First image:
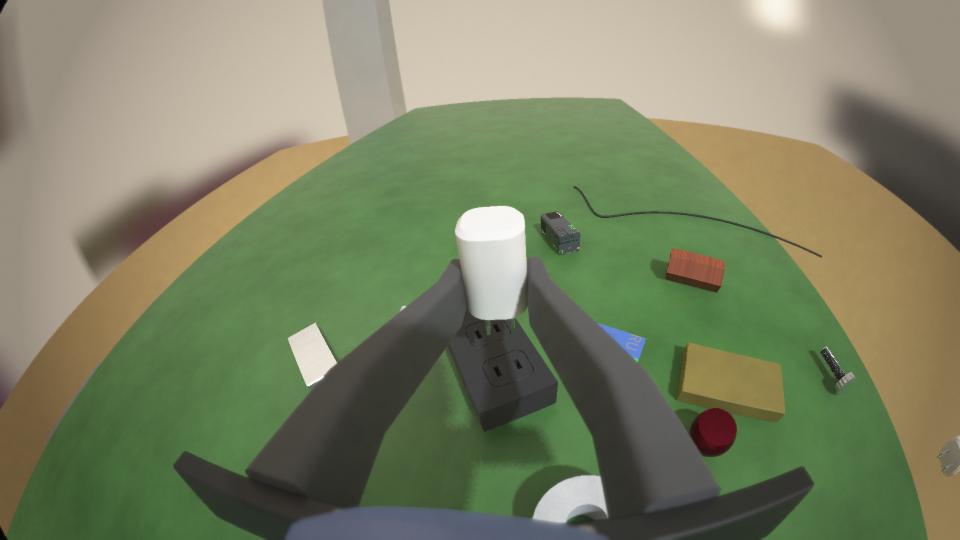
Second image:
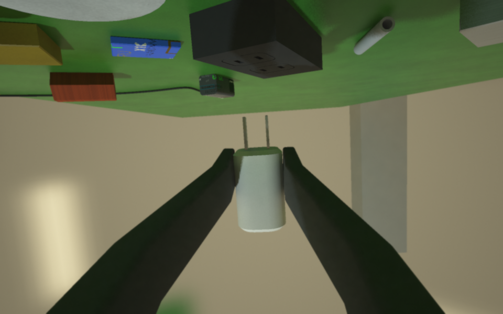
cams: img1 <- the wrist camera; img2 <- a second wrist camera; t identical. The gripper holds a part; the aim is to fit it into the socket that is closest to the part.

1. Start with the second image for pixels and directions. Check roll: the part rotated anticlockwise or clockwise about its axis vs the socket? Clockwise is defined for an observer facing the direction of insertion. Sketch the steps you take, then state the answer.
Across its leading end, its midline runs from [242, 117] to [267, 115]
Matched to the socket, that would run from [244, 117] to [266, 115]
So it's rolled about 24° clockwise
Final answer: clockwise
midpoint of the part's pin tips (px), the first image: [501, 330]
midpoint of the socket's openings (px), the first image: [507, 367]
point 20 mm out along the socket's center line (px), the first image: [505, 345]
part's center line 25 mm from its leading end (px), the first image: [497, 293]
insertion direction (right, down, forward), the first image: [0.10, 0.81, 0.58]
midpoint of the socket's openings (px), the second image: [248, 59]
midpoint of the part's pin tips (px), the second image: [255, 116]
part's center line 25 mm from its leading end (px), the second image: [258, 159]
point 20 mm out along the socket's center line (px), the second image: [251, 96]
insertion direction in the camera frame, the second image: [-0.07, -0.99, -0.12]
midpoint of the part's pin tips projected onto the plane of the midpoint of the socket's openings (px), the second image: [251, 59]
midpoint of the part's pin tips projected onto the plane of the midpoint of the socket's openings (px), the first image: [505, 367]
